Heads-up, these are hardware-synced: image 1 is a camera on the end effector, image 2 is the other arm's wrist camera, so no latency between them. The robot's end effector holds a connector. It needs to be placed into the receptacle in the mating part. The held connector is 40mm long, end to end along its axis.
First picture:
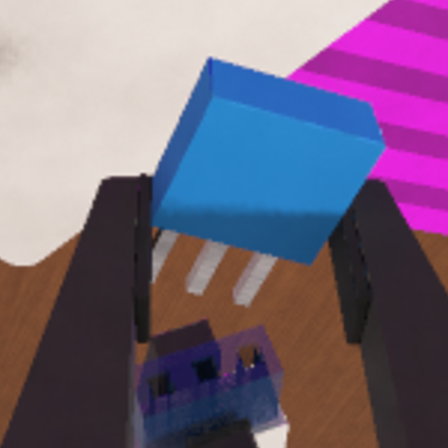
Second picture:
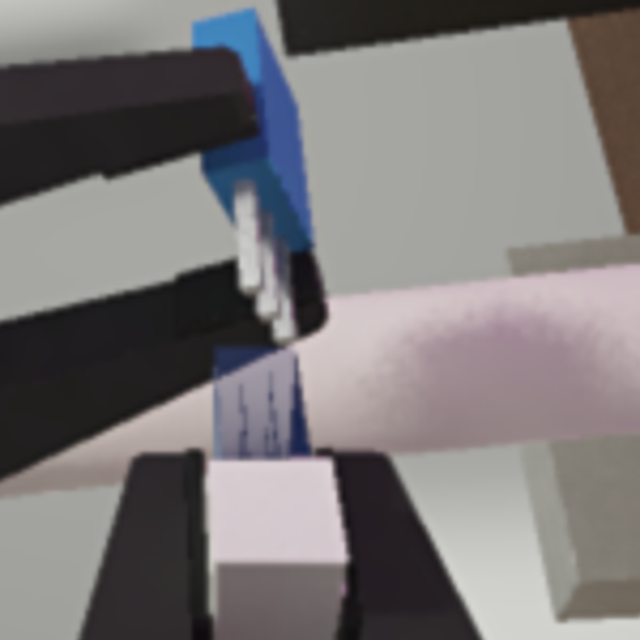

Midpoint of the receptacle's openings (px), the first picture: (205, 369)
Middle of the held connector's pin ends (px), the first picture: (193, 286)
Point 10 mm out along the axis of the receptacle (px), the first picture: (207, 336)
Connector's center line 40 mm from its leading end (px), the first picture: (296, 100)
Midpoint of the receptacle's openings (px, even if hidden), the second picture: (251, 425)
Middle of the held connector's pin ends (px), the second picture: (270, 316)
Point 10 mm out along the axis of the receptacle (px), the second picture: (245, 360)
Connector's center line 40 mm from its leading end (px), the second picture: (247, 65)
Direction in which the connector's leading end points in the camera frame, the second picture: [0.02, 0.82, -0.57]
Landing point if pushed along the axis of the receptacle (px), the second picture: (285, 431)
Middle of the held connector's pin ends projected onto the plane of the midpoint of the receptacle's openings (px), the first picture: (192, 350)
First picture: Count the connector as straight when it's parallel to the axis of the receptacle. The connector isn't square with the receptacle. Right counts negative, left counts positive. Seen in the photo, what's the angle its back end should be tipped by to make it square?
19°
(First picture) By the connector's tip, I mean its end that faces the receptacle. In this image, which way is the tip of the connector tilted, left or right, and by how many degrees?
Left, 19 degrees
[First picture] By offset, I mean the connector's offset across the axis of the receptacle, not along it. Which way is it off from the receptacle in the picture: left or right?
Left
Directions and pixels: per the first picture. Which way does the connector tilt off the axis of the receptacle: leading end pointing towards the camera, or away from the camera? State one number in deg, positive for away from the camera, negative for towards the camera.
-7
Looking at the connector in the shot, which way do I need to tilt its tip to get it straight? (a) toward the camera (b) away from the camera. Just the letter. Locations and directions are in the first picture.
b
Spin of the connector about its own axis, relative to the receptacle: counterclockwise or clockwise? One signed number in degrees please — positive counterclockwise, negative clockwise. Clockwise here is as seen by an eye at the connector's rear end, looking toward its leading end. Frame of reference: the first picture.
-19
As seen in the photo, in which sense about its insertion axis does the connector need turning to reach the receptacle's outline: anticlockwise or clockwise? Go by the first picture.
anticlockwise
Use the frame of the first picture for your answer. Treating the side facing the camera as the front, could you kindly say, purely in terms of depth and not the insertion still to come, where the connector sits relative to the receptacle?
Behind it
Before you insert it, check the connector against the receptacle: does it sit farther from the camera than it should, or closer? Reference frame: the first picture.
Farther
